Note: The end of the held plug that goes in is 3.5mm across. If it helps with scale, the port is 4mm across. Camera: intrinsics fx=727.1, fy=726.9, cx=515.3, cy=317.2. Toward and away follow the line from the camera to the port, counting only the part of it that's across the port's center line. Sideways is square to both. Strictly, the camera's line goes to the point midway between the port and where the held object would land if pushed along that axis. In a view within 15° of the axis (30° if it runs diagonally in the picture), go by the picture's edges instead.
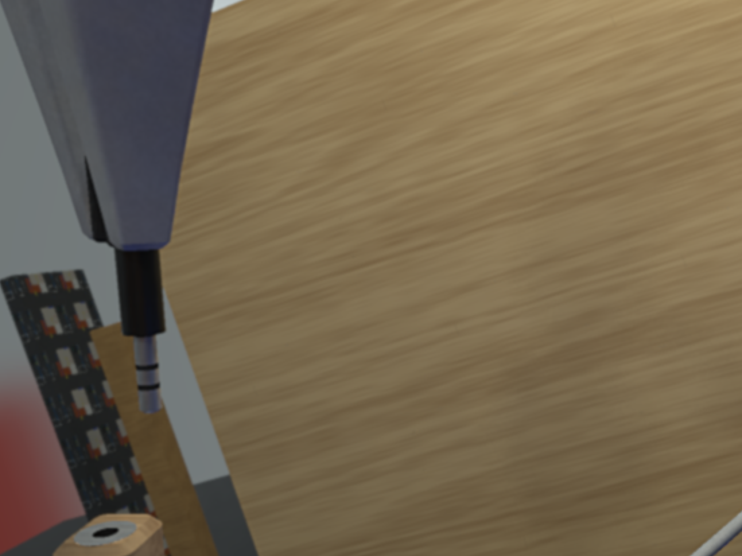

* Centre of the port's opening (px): (105, 532)
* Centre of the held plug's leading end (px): (151, 411)
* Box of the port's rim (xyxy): [92, 527, 119, 538]
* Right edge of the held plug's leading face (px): (159, 410)
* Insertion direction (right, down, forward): [0.00, 0.99, 0.16]
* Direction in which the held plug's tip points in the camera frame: [-0.01, 0.98, 0.20]
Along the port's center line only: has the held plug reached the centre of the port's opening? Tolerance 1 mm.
No
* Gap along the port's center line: 19.4 mm
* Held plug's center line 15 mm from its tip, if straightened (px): (144, 326)
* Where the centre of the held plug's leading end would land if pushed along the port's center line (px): (159, 516)
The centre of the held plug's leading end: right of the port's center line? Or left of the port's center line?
Right
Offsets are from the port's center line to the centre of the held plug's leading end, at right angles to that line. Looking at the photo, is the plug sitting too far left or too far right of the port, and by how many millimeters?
Too far right, 8.4 mm
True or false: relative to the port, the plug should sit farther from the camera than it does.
False
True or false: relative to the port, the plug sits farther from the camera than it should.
True
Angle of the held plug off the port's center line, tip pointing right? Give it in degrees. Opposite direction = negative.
0
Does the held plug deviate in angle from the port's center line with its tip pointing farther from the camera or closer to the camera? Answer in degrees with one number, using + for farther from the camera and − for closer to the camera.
2
